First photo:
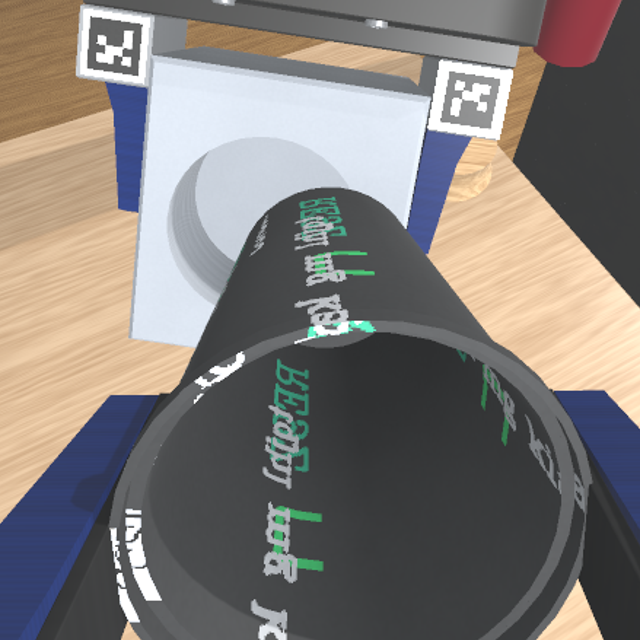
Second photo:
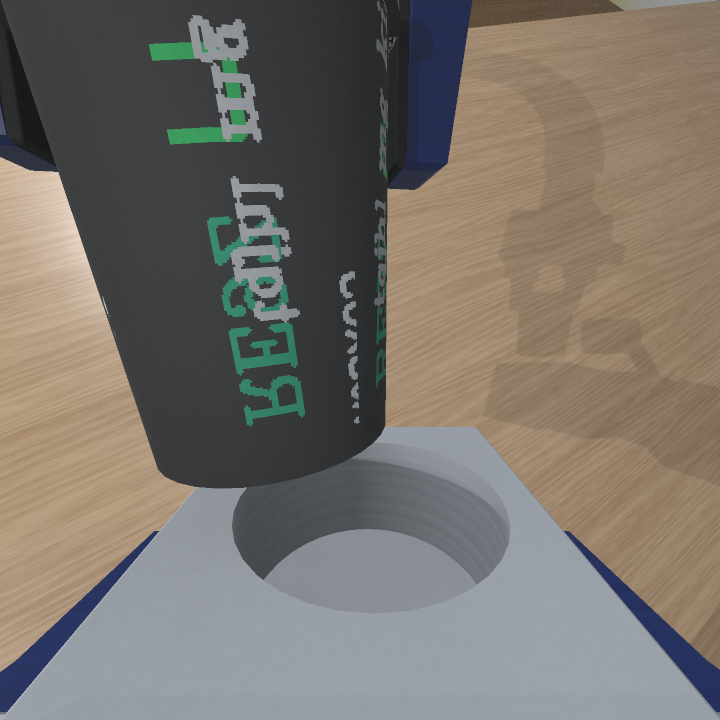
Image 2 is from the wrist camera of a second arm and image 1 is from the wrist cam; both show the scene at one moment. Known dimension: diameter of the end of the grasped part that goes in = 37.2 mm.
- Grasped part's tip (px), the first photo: (328, 270)
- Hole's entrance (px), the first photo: (263, 231)
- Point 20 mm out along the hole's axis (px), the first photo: (247, 272)
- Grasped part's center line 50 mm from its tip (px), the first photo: (351, 471)
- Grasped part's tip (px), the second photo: (278, 427)
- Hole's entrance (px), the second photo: (369, 497)
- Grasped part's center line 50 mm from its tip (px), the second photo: (231, 103)
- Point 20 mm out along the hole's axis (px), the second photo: (370, 387)
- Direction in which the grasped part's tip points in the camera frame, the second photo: [0.09, 0.98, 0.20]
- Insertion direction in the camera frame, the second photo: [0.00, 0.98, 0.19]
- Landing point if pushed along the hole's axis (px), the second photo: (281, 493)
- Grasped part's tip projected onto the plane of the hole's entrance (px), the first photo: (329, 245)

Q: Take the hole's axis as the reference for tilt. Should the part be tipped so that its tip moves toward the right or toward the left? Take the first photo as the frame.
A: Its tip should move toward the right.

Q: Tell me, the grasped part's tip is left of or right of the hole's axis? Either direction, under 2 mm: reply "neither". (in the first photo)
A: Right
